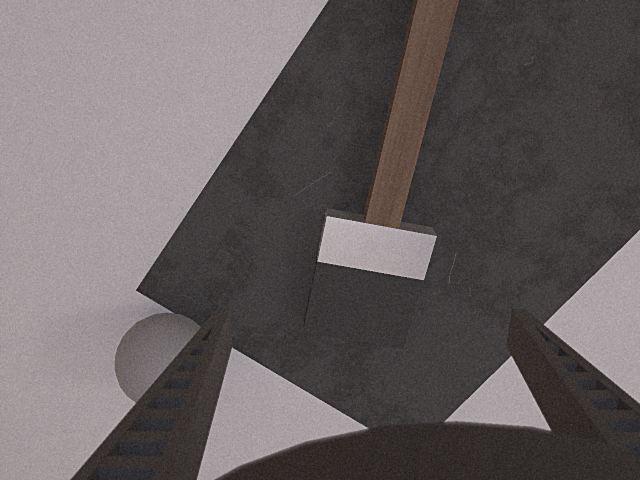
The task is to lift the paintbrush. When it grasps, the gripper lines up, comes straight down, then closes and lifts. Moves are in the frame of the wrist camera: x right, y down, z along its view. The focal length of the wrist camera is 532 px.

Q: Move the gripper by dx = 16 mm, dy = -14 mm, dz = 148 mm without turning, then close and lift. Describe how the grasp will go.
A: It's held firmly, and lifts cleanly.
